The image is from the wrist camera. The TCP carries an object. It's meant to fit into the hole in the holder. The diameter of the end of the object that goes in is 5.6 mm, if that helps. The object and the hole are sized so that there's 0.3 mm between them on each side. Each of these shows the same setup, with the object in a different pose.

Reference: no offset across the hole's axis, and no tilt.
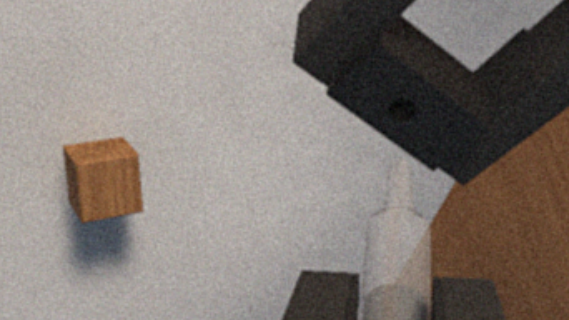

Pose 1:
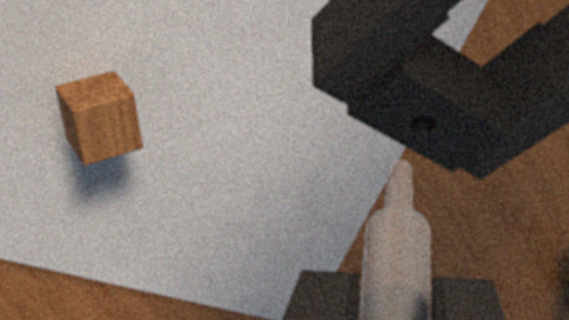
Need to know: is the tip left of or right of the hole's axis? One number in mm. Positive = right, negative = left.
-5.2
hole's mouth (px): (423, 124)
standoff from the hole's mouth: 16.5 mm

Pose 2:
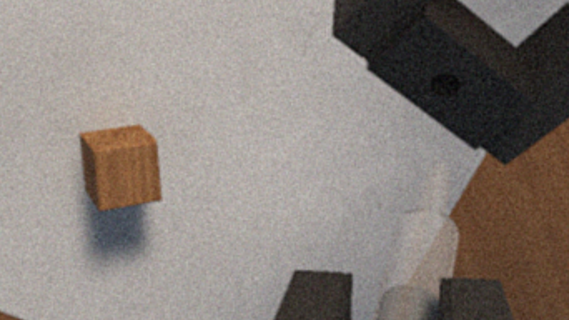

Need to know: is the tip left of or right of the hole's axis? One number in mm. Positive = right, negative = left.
-1.6
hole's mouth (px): (445, 85)
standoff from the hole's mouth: 17.7 mm

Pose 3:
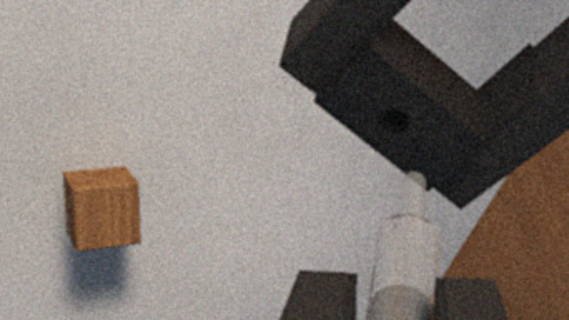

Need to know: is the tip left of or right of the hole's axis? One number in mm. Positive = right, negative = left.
5.2
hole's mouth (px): (394, 121)
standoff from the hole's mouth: 5.8 mm

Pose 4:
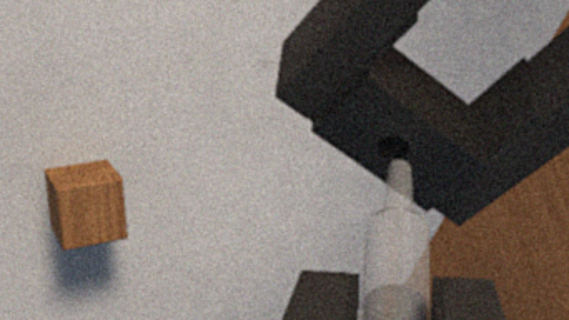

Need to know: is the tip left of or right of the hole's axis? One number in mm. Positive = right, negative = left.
1.4
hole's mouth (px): (393, 147)
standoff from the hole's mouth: 2.5 mm

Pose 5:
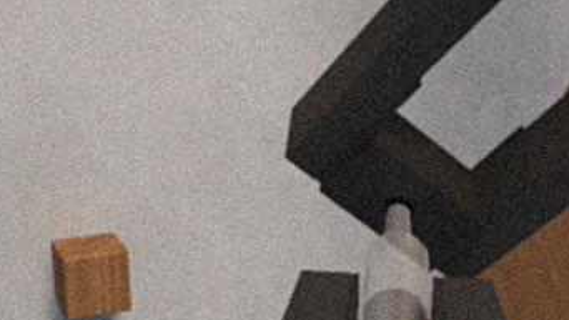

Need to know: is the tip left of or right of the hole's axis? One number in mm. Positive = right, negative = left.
0.2
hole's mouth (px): (397, 208)
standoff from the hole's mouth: 2.1 mm

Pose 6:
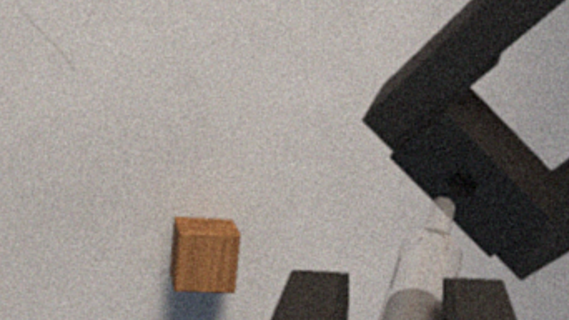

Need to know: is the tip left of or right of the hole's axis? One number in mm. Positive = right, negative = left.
-1.9
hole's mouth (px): (462, 184)
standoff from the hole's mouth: 11.1 mm

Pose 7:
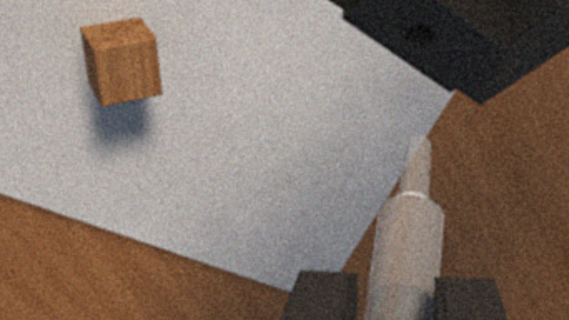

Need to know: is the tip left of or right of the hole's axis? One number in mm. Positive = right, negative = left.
1.2
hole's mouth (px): (419, 34)
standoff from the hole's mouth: 27.0 mm
